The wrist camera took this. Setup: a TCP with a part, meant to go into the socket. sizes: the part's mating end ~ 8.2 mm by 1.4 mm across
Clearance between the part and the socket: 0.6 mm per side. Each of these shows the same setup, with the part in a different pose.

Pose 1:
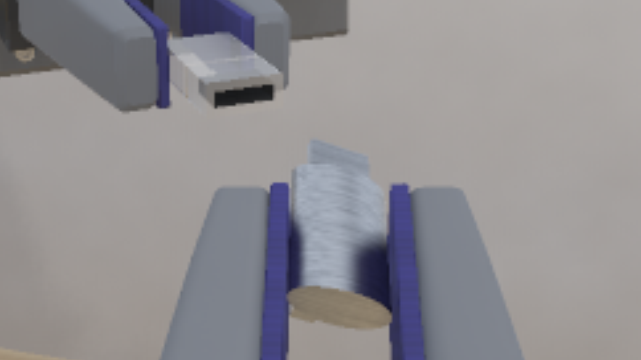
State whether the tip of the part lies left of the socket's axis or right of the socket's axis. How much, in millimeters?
5.4 mm right
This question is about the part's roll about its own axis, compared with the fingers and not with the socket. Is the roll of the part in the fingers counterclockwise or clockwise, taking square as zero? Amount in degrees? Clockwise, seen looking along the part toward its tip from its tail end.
22° clockwise
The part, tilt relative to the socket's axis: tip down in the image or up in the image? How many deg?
15° up
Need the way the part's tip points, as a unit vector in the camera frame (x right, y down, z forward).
[0.00, -0.57, 0.82]

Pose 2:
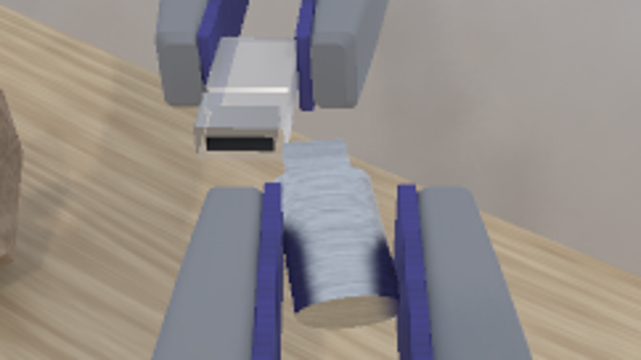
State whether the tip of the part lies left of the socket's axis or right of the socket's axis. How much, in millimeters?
9.6 mm right
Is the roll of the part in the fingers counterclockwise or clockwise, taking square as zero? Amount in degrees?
3° clockwise
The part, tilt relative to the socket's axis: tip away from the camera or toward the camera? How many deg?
2° toward
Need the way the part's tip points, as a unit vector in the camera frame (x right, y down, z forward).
[-0.16, -0.63, 0.76]

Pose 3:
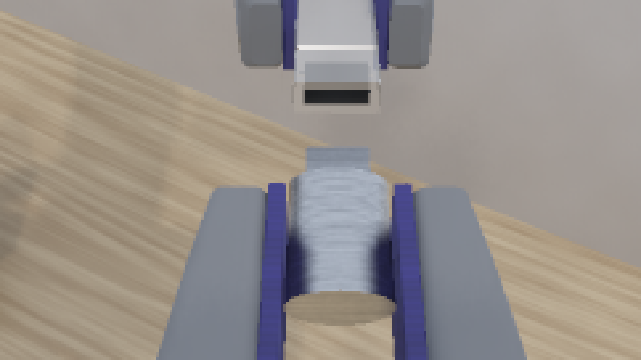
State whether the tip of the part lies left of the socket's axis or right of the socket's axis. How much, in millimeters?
0.0 mm
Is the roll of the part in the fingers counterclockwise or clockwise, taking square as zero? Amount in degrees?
0°
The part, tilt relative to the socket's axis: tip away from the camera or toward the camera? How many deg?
0°
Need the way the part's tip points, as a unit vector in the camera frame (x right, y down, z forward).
[0.00, -0.57, 0.82]

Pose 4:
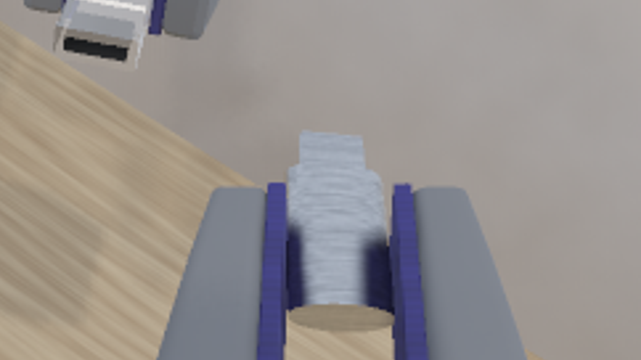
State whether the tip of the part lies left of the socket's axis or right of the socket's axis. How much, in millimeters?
33.8 mm right
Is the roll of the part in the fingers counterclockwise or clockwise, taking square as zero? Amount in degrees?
10° clockwise
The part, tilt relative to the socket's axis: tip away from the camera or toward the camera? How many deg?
8° toward
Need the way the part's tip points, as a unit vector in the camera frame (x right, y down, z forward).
[-0.04, -0.69, 0.72]

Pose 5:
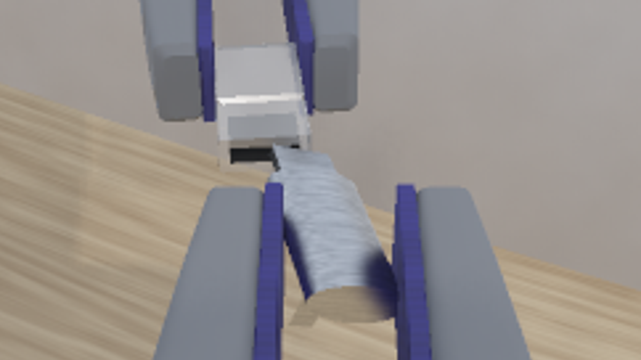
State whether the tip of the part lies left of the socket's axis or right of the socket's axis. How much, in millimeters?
4.4 mm right
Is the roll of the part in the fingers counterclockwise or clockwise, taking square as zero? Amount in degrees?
22° clockwise
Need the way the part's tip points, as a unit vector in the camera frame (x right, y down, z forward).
[-0.25, -0.55, 0.80]

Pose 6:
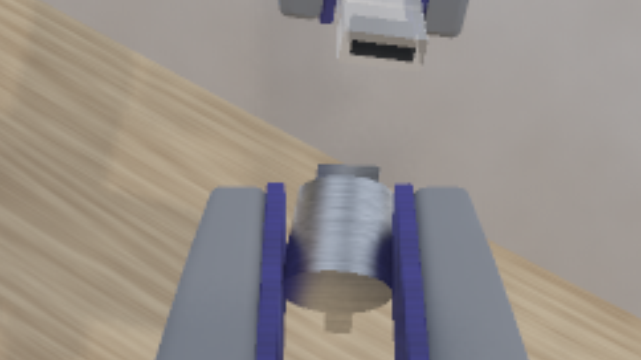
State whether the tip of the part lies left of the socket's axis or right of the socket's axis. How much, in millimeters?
5.6 mm left
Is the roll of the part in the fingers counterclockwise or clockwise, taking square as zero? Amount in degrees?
0°
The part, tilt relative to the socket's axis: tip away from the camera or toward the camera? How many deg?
11° away
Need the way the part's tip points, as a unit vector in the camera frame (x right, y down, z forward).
[0.08, -0.41, 0.91]
